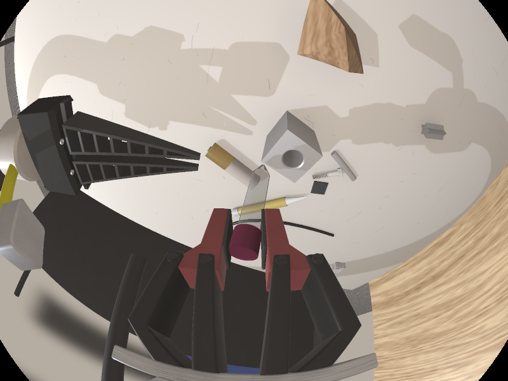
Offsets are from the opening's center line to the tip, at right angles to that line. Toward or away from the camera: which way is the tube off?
Away from the camera

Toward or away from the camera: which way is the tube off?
Away from the camera

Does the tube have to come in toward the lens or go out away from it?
in

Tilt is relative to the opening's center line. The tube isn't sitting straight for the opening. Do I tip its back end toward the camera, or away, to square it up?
Toward

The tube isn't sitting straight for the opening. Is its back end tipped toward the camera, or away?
Away

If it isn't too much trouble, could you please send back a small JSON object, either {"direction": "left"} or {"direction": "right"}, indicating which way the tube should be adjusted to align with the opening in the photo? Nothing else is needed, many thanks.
{"direction": "right"}

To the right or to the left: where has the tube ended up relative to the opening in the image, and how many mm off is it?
To the left, 22.8 mm

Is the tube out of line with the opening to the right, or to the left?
left
